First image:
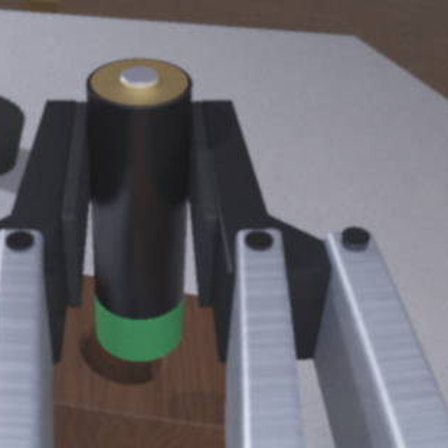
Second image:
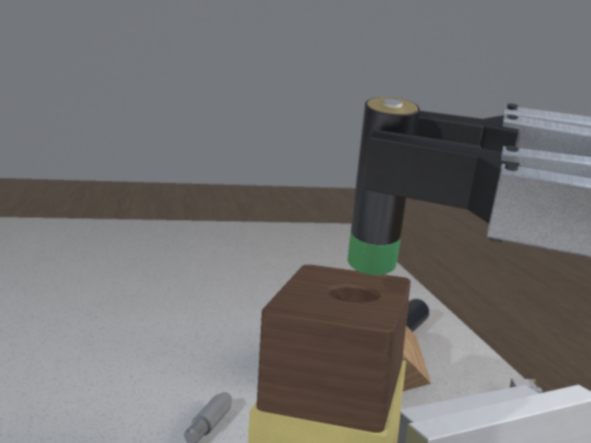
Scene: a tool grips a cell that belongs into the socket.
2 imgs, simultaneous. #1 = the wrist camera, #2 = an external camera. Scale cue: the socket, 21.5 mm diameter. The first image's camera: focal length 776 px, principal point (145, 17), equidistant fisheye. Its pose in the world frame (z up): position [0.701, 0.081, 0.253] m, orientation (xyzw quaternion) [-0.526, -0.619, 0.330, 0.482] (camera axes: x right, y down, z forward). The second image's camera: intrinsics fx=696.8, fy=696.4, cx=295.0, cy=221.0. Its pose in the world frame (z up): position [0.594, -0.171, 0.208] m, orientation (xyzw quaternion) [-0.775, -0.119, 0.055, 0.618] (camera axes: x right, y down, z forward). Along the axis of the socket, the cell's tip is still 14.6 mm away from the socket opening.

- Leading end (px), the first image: (139, 331)
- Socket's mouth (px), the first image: (124, 352)
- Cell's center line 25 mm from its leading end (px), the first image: (139, 255)
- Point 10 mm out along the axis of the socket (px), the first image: (133, 325)
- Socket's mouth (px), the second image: (353, 292)
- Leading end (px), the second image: (371, 262)
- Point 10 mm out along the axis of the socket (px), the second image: (355, 270)
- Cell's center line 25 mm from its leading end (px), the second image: (378, 210)
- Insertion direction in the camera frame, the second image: [-0.06, 0.97, 0.23]
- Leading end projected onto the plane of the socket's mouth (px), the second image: (368, 294)
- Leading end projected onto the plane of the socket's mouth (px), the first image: (125, 370)
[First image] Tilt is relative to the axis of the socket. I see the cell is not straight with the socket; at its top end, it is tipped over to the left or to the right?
It is tipped to the left.
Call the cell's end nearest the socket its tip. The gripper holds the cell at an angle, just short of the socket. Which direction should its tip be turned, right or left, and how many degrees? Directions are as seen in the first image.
Left, 13.1 degrees
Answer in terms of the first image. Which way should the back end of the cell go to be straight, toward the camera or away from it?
Away from the camera, by 7.0°.
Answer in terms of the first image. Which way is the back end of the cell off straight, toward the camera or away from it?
Toward the camera, by 7.0°.
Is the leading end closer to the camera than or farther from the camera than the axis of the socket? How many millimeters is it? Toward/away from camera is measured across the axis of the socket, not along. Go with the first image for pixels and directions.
6.5 mm closer
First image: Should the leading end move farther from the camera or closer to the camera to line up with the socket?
Farther
